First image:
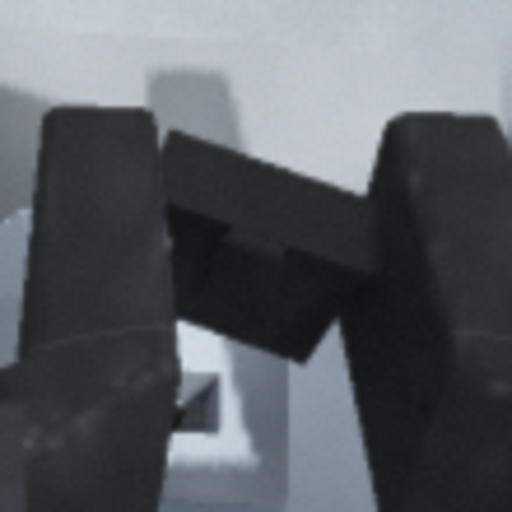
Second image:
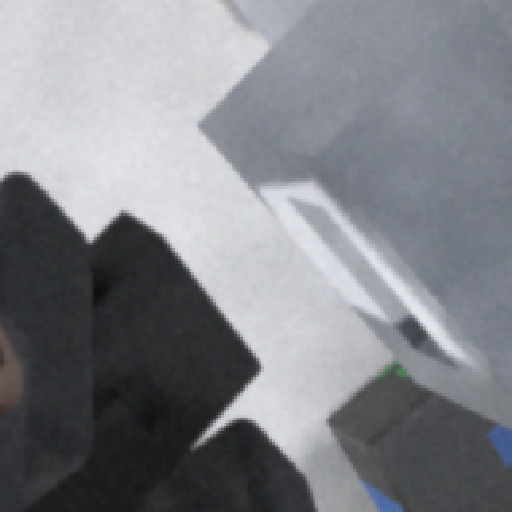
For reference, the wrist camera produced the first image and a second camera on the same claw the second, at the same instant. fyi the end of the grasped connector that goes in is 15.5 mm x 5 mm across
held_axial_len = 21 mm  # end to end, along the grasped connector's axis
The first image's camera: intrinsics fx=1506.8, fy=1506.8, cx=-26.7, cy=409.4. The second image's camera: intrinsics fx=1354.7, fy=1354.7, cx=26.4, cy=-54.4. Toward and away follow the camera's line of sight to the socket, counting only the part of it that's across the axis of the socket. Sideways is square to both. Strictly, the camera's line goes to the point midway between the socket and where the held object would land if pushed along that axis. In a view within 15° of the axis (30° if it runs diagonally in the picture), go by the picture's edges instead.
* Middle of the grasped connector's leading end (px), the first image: [223, 308]
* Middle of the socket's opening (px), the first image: [127, 397]
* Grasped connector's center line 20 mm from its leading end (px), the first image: [271, 204]
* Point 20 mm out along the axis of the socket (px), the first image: [156, 314]
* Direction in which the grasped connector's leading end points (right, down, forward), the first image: [-0.01, 0.30, 0.95]
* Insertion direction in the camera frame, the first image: [-0.01, 0.30, 0.95]
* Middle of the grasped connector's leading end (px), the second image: [195, 288]
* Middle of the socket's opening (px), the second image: [371, 282]
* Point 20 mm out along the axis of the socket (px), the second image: [177, 501]
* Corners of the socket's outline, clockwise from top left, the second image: [282, 194], [323, 207], [462, 372], [415, 350]
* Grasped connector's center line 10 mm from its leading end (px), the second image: [98, 393]
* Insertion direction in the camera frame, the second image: [0.71, -0.67, 0.24]
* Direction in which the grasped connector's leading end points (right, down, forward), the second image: [0.71, -0.67, 0.24]
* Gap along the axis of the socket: 8.7 mm
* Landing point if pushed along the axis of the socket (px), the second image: [276, 201]
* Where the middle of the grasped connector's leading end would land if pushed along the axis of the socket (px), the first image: [206, 344]
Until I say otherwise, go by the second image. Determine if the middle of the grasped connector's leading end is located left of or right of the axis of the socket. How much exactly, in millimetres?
Left, 8.5 mm
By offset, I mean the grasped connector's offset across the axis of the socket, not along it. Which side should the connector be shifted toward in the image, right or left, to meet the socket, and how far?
Right, 8.5 mm
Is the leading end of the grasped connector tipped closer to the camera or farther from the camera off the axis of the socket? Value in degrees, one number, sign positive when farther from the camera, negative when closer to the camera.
0
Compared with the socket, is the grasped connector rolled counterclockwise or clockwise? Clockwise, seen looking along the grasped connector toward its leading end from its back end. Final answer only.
Clockwise
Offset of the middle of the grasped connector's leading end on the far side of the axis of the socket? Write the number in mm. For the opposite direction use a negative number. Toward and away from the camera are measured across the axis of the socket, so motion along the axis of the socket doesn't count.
1.5
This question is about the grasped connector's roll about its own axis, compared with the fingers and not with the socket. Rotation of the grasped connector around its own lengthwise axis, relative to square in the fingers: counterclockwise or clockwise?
Clockwise
